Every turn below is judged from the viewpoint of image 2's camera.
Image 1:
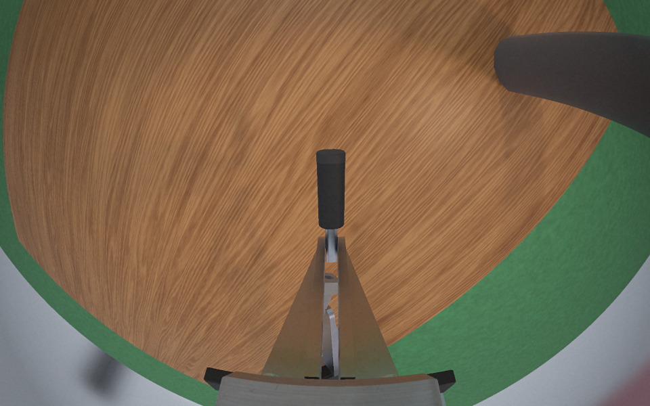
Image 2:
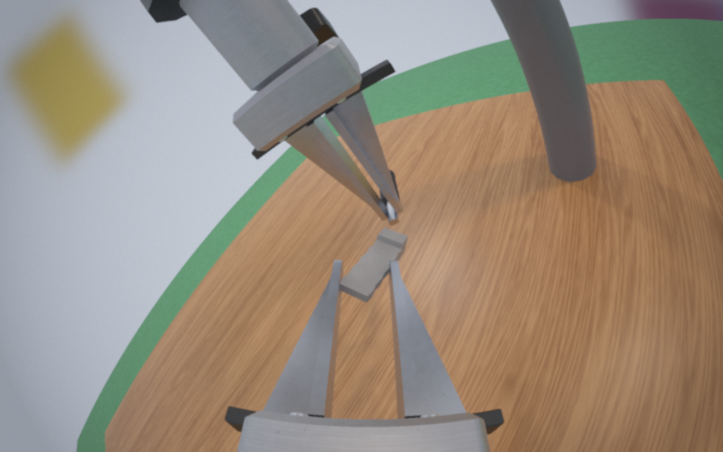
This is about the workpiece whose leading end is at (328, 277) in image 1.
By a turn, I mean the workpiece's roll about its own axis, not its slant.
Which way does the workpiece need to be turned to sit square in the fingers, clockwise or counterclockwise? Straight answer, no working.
Counterclockwise
